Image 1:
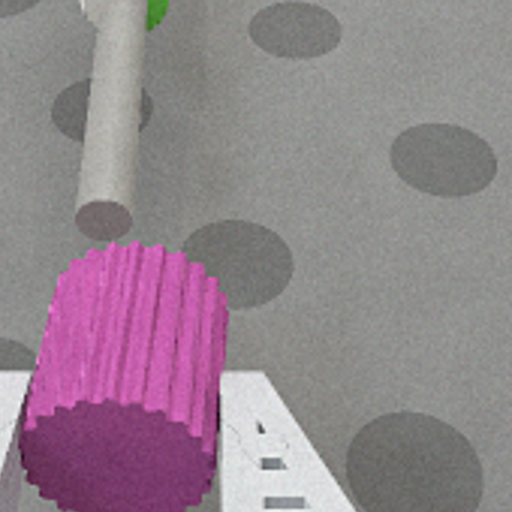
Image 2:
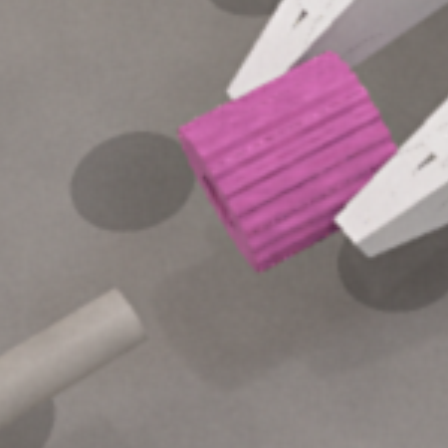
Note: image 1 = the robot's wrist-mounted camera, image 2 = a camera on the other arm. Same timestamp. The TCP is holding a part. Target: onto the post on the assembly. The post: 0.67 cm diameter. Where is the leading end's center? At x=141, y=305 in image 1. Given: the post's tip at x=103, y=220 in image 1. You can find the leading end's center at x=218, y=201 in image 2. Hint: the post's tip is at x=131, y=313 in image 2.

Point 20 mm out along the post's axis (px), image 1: x=90, y=364
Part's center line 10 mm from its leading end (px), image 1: x=128, y=384
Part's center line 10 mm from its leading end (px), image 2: x=297, y=159
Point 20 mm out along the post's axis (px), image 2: x=286, y=220
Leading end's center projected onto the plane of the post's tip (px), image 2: x=102, y=270
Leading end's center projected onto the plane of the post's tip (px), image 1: x=147, y=203
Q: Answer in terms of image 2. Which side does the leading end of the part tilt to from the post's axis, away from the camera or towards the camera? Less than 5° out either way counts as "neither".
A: neither
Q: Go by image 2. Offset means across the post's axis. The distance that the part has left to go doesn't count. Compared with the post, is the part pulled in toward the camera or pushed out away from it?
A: Pushed out
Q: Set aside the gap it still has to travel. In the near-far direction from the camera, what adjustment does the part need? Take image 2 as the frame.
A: Move it nearer the camera.
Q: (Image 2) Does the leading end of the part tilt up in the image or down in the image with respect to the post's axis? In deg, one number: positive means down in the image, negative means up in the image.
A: -3
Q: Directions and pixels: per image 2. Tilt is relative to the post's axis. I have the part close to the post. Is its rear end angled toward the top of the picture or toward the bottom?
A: Bottom
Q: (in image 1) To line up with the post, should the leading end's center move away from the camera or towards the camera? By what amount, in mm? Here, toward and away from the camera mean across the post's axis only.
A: 3.2 mm away
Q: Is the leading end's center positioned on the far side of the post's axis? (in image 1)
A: No
